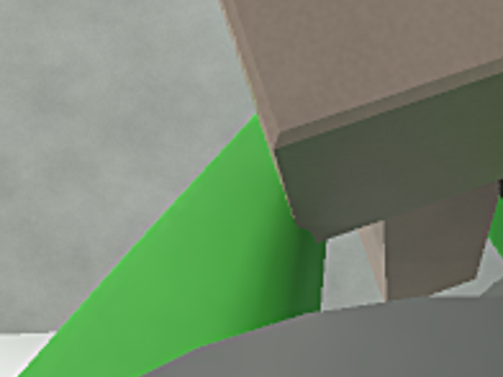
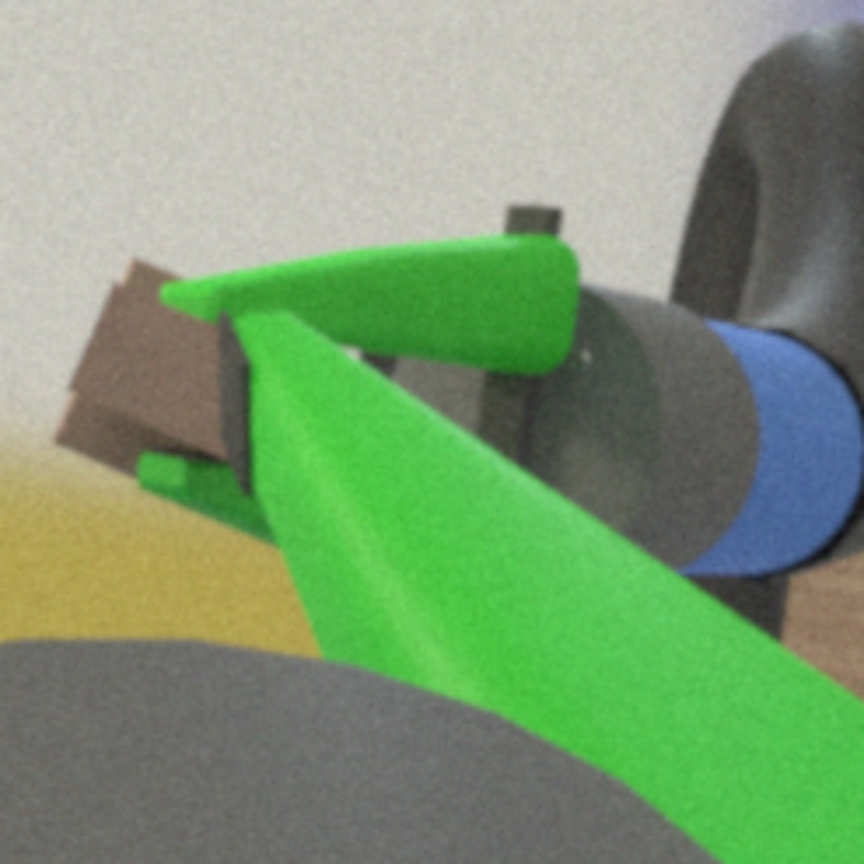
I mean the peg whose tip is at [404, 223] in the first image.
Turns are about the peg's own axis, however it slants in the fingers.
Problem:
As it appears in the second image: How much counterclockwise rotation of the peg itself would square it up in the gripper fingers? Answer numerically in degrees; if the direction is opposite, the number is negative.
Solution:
16
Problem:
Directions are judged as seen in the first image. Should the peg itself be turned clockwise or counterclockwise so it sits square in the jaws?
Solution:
Clockwise
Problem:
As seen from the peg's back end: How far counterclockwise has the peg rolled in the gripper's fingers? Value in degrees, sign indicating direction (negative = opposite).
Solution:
16
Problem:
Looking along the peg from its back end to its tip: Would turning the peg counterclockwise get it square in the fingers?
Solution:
No
